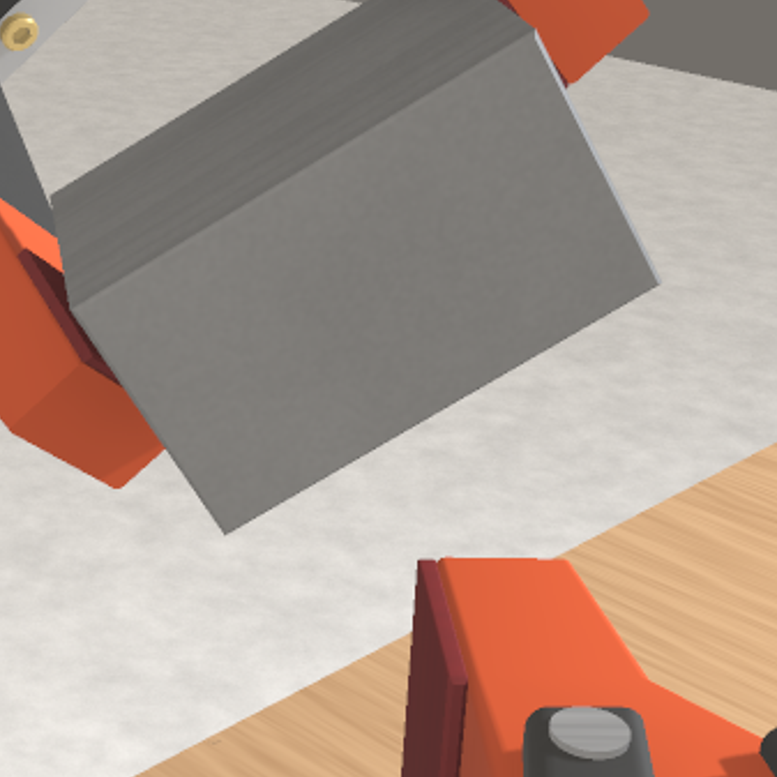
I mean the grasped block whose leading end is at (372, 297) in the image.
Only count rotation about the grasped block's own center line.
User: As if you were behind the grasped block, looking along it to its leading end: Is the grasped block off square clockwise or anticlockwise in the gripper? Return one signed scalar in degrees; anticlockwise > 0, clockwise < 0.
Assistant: 12
